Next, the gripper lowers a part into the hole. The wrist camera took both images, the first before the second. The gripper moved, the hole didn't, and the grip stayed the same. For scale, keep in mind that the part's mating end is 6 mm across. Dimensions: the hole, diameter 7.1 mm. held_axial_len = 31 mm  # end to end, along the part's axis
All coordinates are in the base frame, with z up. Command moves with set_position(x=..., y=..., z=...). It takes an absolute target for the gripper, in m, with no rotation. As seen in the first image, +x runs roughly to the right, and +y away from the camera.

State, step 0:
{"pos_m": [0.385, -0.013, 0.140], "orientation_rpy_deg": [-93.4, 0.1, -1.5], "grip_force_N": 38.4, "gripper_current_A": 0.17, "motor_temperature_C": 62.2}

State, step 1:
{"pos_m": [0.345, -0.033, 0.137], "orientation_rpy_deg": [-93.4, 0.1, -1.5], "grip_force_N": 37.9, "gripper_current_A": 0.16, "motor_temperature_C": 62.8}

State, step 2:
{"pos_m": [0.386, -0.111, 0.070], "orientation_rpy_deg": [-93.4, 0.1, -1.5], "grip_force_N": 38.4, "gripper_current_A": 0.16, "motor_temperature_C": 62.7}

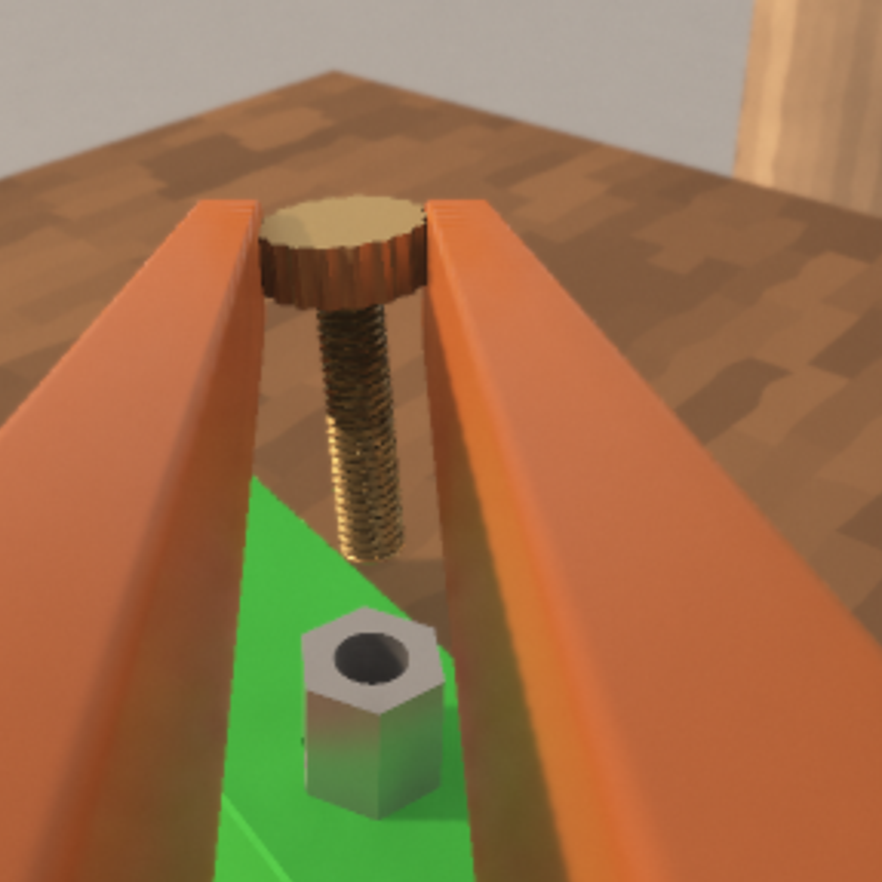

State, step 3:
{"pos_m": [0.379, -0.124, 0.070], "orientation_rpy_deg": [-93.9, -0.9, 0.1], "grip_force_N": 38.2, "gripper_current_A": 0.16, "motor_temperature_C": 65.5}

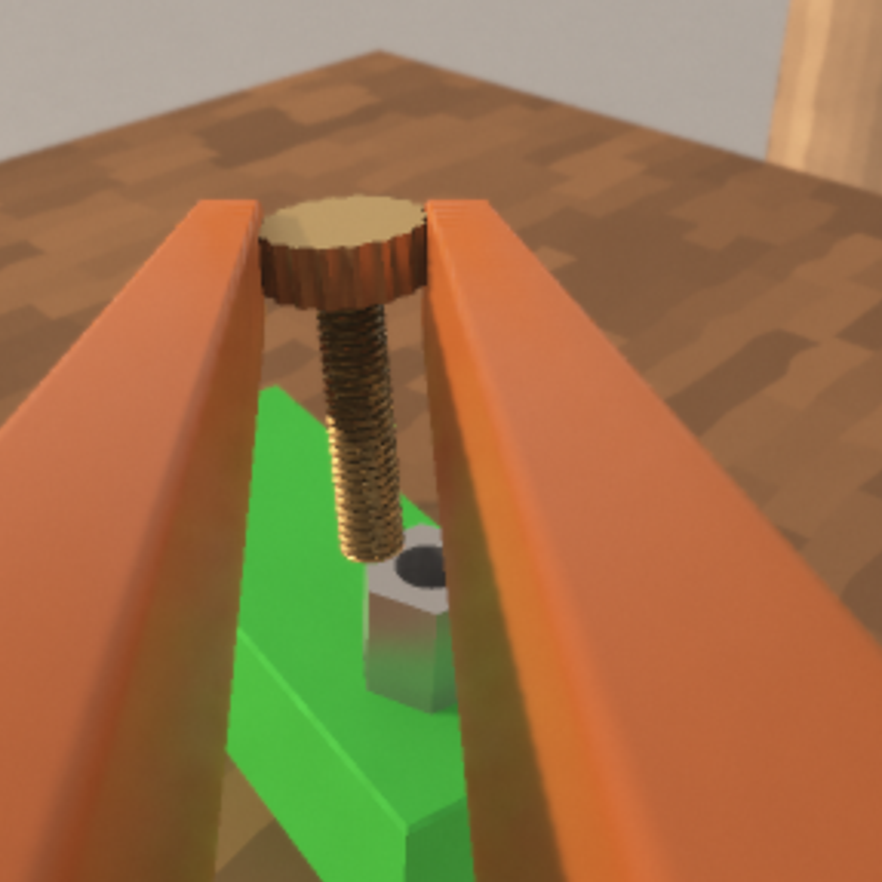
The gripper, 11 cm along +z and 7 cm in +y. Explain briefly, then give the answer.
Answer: Now at [0.379, -0.124, 0.070]
Move by [0.000, 0.070, 0.110]
x: 0.379 + 0.000 = 0.379
y: -0.124 + 0.070 = -0.054
z: 0.070 + 0.110 = 0.180
=> set_position(x=0.379, y=-0.054, z=0.180)
